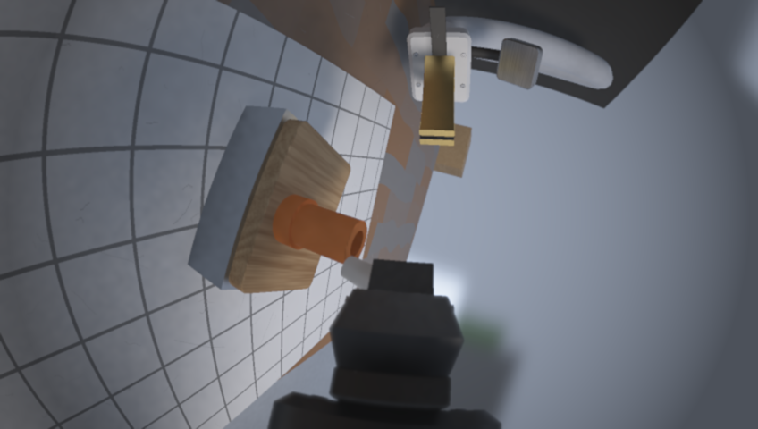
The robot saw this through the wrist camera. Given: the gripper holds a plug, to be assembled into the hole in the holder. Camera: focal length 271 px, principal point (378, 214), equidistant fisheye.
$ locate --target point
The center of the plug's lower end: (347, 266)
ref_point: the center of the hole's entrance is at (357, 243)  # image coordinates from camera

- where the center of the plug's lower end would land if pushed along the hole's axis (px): (343, 264)
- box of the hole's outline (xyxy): [350, 230, 363, 256]
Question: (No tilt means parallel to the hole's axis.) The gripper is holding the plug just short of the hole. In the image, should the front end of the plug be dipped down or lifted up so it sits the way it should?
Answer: down
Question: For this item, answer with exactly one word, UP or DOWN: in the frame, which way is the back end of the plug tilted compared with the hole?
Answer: DOWN
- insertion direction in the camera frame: [-0.91, -0.28, 0.30]
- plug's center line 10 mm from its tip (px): (367, 277)
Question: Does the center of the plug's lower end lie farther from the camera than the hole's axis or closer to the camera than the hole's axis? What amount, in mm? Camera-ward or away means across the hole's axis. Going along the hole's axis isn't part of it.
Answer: 6.5 mm closer
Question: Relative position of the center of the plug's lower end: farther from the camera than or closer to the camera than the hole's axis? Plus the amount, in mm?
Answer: 6.5 mm closer
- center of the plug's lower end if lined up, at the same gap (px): (360, 245)
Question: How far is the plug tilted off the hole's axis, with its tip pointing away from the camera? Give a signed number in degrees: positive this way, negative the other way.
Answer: 3.2
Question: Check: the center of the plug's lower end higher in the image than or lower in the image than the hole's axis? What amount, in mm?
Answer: 10.4 mm lower
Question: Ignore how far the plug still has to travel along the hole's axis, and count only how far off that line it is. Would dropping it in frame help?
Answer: No
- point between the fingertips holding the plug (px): (401, 280)
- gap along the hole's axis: 1.8 mm
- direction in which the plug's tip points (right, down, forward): [-0.86, -0.36, 0.37]
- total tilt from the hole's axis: 6.8 deg
